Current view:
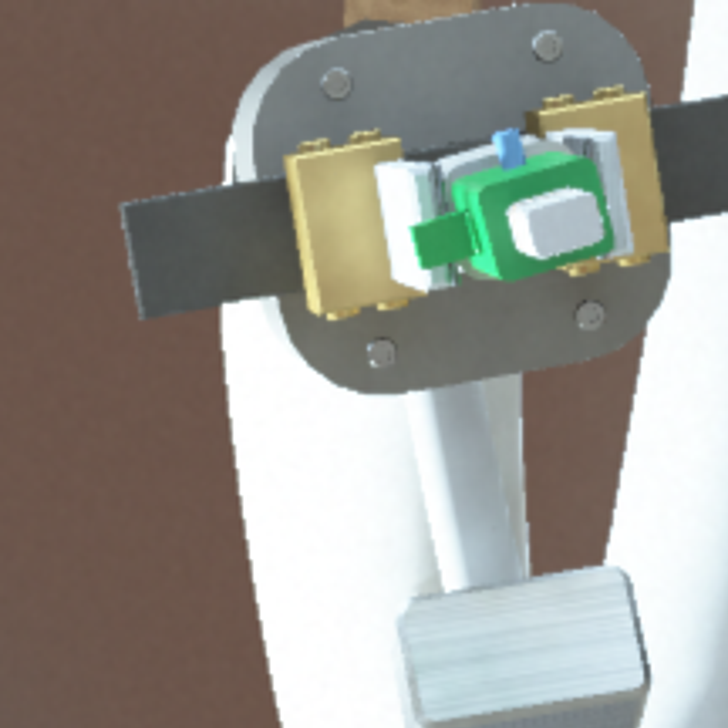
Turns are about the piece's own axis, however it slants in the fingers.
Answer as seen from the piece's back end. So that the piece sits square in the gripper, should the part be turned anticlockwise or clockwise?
anticlockwise

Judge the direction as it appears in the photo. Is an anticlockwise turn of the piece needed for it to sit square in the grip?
no

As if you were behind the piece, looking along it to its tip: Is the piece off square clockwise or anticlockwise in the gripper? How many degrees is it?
clockwise, 6°
